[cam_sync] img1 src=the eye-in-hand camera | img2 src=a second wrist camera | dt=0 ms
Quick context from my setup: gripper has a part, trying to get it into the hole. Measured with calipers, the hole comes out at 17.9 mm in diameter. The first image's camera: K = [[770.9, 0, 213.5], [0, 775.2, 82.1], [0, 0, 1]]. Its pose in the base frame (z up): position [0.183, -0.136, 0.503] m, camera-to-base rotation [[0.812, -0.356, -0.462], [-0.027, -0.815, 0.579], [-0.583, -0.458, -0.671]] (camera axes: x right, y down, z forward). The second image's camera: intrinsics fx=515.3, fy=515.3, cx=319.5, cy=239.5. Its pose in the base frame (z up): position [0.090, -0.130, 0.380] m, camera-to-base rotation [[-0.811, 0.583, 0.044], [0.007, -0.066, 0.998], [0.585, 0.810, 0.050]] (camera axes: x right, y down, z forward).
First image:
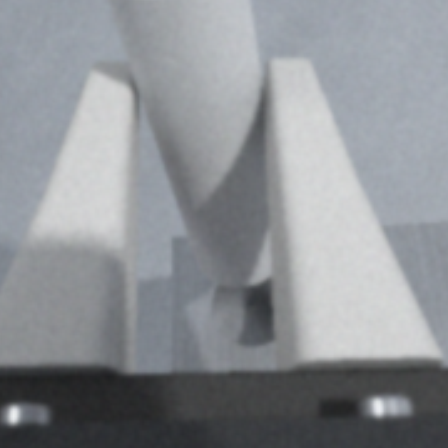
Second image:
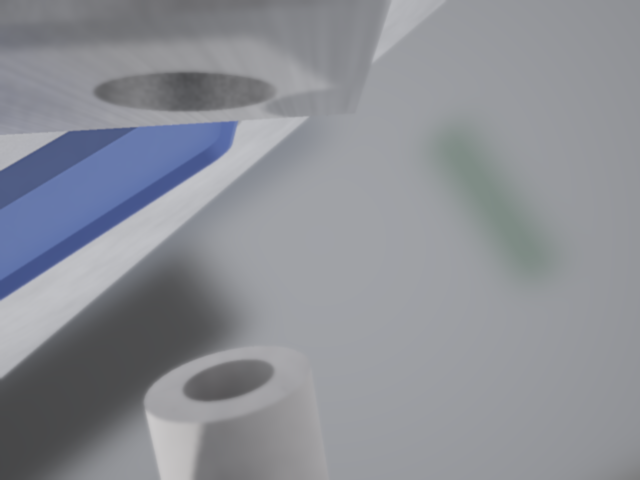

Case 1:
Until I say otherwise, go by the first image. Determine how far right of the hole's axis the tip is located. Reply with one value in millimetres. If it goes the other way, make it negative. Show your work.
Tip at x=239, y=243, hole at x=251, y=305
Gap along the axis ≈ 29.8 mm
Pushed straight in, it lands at x=243, y=299
Its miss has a component of 7.8 px left
Scale that way ≈ 4.57 px/mm
Offset = 7.8 / 4.57 = 1.7 mm
Final answer: -1.7
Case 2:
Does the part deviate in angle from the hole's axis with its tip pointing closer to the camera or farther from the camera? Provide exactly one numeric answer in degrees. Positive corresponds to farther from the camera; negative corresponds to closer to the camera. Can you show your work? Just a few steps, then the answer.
If it were straight, the part would be seen about 24° from end-on
It's seen about 30° from end-on
Its rear end leans 30 - 24 = 6° farther from the camera, so its tip points closer to the camera
Final answer: -6
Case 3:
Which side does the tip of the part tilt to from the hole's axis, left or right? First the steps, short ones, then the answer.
Tip at x=239, y=243
50 mm back along its center line: x=195, y=63
If it were straight, that would be at x=229, y=90
The difference has a component of 32.8 px left
At about 7.27 px/mm, that's 32.8 / 7.27 = 4.5 mm
Its rear end leans asin(4.5 / 50) = 5° that way, so its tip points right
Final answer: right
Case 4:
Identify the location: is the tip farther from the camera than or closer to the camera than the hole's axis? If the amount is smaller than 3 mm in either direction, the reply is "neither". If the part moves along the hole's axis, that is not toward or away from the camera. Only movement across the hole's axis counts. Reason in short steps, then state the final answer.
The first image: tip at x=239, y=243, hole at x=251, y=305
The second image: tip at x=229, y=378, hole at x=189, y=94
Let g be the gap along the axis, d the offset away from the first image's camera, and s the offset to the right in the first image
s ≈ -1.7 mm
In the first image it looks 11.1 mm out along the axis: 0.33 g + 0.94 d + 0.01 s = 11.1
In the second image it looks 29.3 mm out along the axis: 0.98 g + 0.2 d + 0.05 s = 29.3
Solving: g = 29.7 mm, d = 1.4 mm
Final answer: neither
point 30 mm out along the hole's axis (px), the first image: x=249, y=249
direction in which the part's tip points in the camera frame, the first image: [0.15, 0.65, 0.74]
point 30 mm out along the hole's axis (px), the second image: x=210, y=386
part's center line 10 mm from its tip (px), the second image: x=245, y=462
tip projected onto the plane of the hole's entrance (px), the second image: x=208, y=96
